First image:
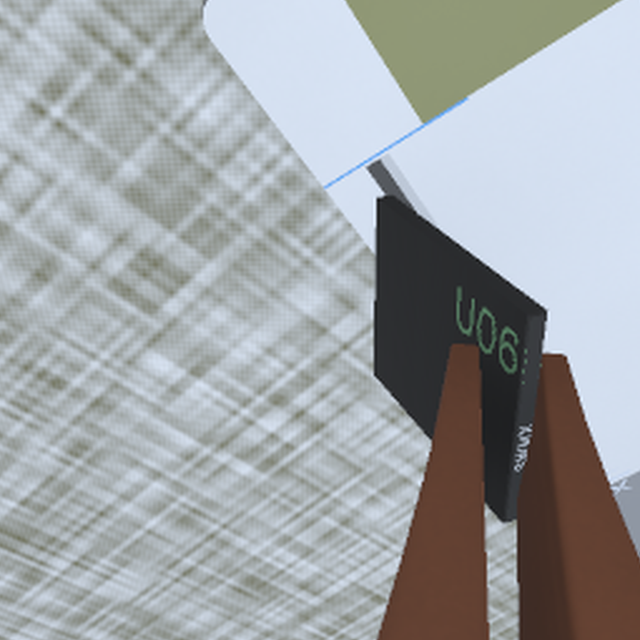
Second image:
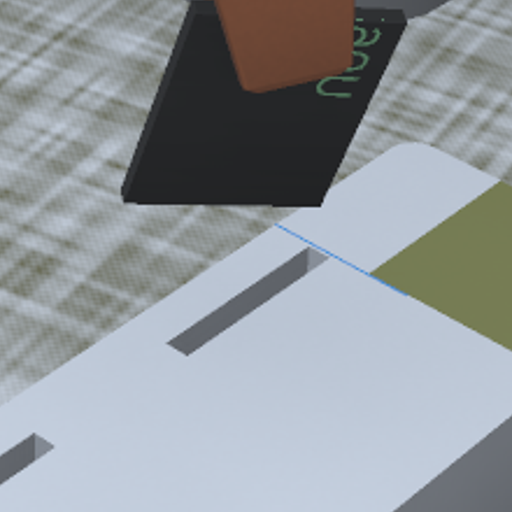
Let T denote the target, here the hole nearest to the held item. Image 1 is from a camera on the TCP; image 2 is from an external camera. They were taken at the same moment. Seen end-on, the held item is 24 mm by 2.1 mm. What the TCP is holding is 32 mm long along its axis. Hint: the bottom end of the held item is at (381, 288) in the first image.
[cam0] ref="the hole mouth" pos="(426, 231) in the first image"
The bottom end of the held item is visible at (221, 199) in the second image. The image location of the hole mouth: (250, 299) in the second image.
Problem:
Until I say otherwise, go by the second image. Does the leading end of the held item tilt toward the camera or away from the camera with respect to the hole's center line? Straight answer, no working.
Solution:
away
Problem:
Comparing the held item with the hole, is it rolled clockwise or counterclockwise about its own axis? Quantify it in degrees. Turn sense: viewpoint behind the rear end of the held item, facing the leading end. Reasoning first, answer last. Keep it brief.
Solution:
Across its leading end, its midline runs from (121, 197) to (317, 201)
Matched to the hole, that would run from (150, 245) to (288, 155)
So it's rolled about 35° clockwise
Final answer: clockwise, 35 degrees
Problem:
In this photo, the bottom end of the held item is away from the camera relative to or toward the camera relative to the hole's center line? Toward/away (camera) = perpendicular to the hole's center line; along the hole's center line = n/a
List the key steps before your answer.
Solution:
The second image: leading end at (221, 199), hole at (250, 299)
The first image: leading end at (381, 288), hole at (426, 231)
Let g be the gap along the axis, d the offset away from the second image's camera, and s the offset to the right in the second image
s ≈ -3.8 mm
In the second image it looks 11.4 mm out along the axis: 0.79 g + 0.62 d + 0.01 s = 11.4
In the first image it looks 4.8 mm out along the axis: 0.57 g - 0.49 d - 0.66 s = 4.8
Solving: g = 9.5 mm, d = 6.4 mm
Final answer: away
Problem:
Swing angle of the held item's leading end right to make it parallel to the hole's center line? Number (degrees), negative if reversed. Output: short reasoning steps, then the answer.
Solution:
Leading end at (221, 199)
10 mm back along its center line: (244, 144)
If it were straight, that would be at (223, 128)
The difference has a component of 21.8 px right
At about 8.87 px/mm, that's 21.8 / 8.87 = 2.5 mm
Its rear end leans asin(2.5 / 10) = 14° that way, so its leading end points left
Final answer: 14
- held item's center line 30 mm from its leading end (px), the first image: (513, 414)
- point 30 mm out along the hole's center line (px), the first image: (478, 386)
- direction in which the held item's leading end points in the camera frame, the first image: [-0.39, -0.48, 0.79]
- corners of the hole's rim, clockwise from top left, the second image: (165, 343), (308, 246), (330, 257), (187, 356)
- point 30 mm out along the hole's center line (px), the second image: (259, 82)
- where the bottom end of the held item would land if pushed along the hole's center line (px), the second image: (218, 264)
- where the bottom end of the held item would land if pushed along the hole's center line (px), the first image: (371, 245)
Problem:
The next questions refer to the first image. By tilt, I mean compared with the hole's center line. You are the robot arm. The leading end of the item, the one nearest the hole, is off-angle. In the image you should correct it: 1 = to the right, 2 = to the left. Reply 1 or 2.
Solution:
1
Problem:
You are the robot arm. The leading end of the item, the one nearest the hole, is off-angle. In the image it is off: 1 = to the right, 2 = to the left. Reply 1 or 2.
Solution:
2
